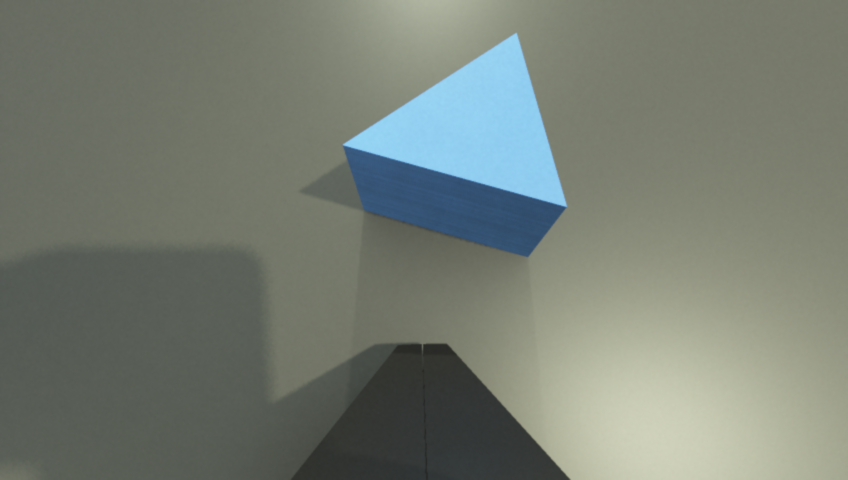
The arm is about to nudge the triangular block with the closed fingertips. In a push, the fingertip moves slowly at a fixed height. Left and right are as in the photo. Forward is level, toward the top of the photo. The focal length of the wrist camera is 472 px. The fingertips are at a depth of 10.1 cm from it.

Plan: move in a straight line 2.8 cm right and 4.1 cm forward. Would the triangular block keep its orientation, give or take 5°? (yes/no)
no
